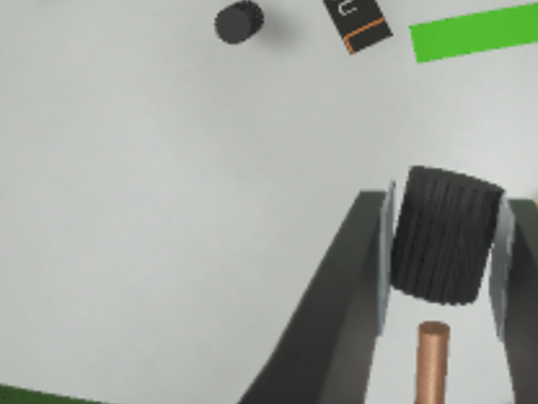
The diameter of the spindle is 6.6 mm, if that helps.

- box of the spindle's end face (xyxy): [418, 320, 450, 335]
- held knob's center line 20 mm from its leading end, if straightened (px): [436, 191]
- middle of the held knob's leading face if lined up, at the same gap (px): [436, 292]
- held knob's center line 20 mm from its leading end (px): [454, 192]
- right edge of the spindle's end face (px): [450, 328]
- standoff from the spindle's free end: 8.0 mm
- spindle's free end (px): [434, 327]
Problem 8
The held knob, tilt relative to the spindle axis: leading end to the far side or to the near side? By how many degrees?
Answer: near side, 5°
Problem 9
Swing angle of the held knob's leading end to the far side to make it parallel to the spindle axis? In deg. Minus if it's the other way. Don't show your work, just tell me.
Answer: +5
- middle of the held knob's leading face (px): [431, 287]
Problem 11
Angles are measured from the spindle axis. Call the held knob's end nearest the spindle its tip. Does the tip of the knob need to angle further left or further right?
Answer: Further right
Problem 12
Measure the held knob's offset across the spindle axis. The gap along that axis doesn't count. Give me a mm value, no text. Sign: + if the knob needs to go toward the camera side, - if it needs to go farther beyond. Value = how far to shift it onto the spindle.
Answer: 2.3
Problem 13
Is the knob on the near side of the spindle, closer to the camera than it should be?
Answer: No
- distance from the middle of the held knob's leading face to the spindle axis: 2.5 mm
